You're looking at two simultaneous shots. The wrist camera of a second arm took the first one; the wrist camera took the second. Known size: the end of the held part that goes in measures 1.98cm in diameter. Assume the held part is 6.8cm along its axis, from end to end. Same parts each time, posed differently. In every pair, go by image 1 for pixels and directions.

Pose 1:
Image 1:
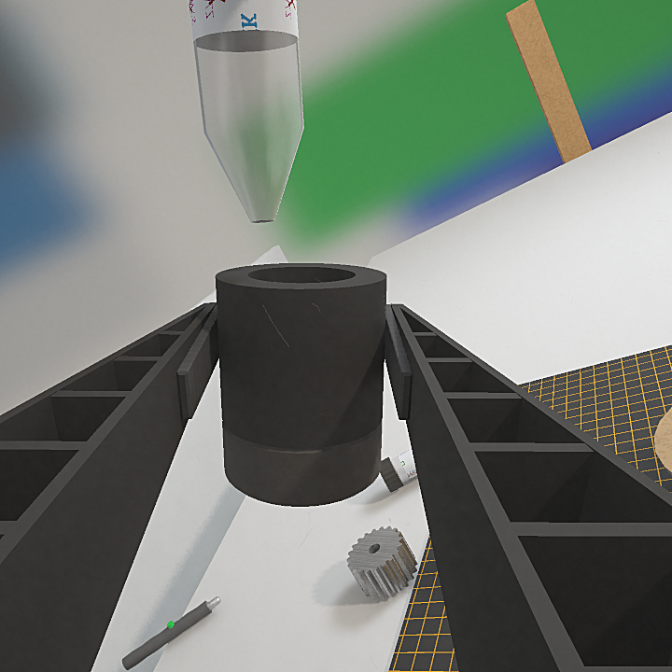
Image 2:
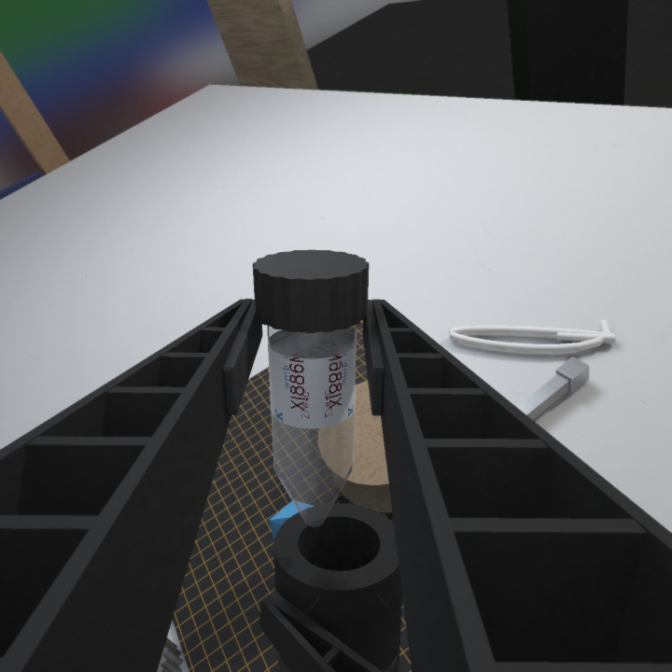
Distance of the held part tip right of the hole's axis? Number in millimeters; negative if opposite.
-8.0

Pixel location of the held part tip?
(262, 221)

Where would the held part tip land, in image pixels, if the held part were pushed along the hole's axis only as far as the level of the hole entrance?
(264, 272)

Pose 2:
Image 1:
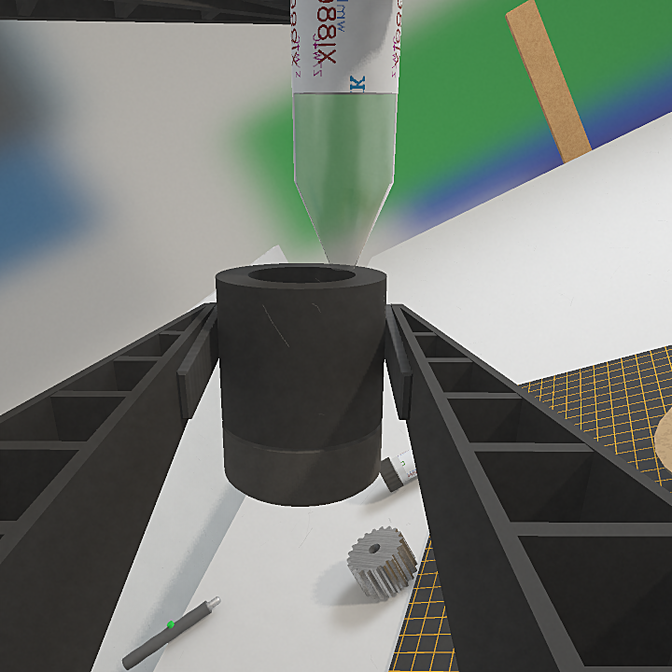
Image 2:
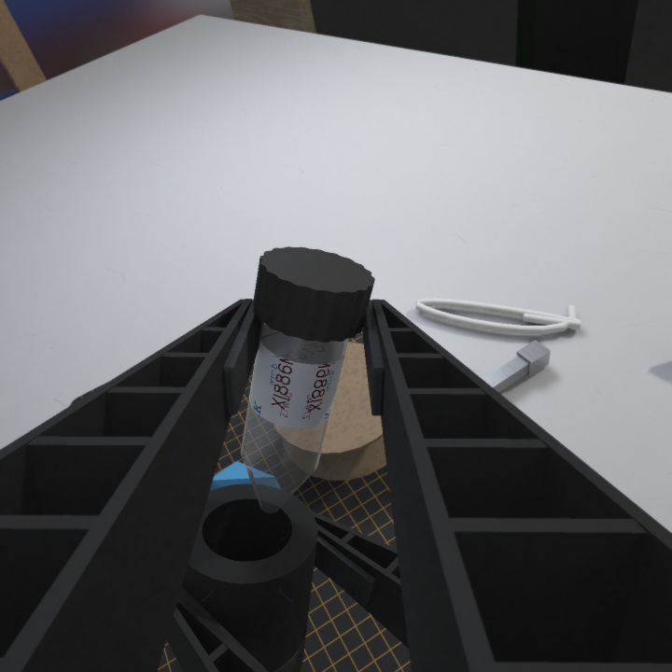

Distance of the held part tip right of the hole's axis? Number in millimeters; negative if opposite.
8.6

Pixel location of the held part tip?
(342, 267)

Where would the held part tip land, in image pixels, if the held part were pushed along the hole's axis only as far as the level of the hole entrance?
(342, 273)

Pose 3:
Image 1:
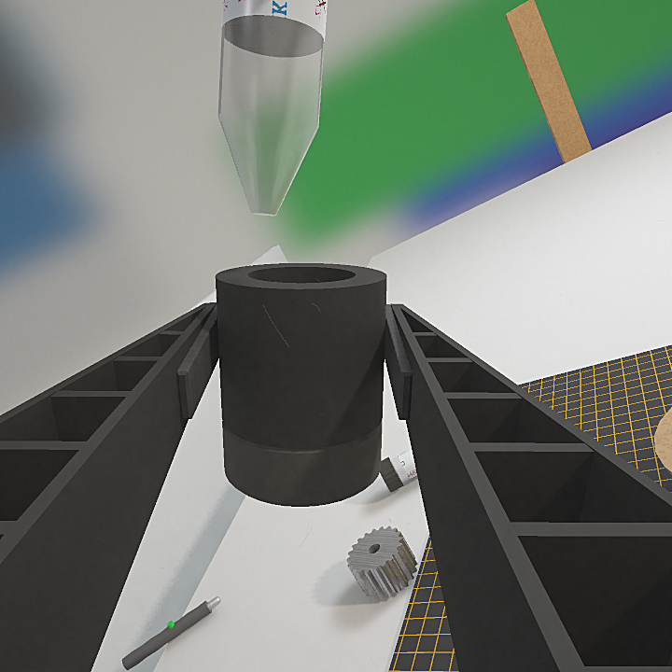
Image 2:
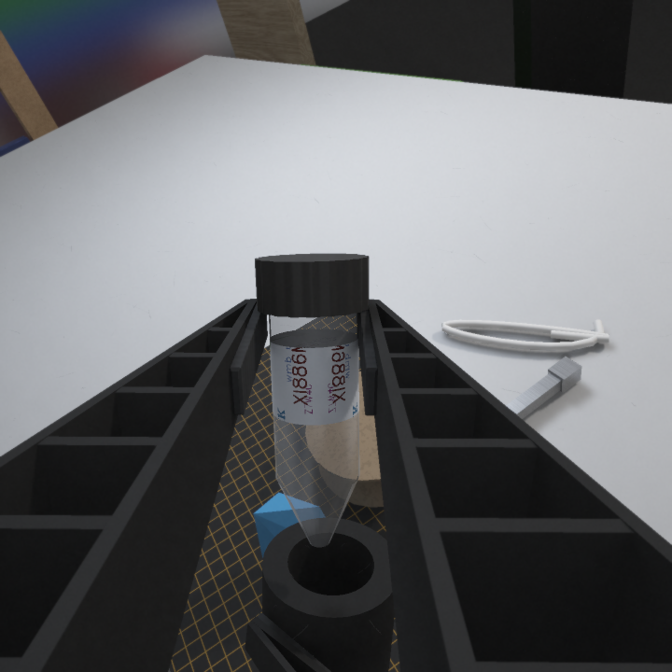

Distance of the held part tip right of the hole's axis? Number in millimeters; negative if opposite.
-7.7

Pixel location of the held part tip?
(263, 214)

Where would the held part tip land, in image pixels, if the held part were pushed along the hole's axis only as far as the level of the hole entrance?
(265, 275)
